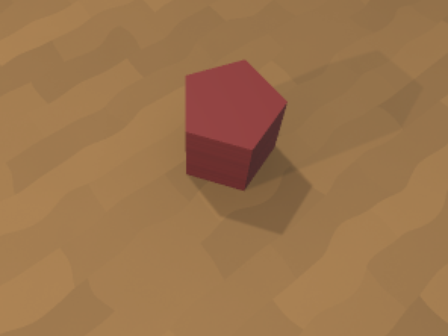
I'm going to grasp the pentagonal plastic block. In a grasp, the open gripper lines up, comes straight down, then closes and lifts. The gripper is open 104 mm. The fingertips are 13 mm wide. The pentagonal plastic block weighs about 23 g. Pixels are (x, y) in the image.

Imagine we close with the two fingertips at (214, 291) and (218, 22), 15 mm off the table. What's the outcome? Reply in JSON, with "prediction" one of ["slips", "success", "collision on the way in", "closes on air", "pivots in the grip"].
{"prediction": "success"}
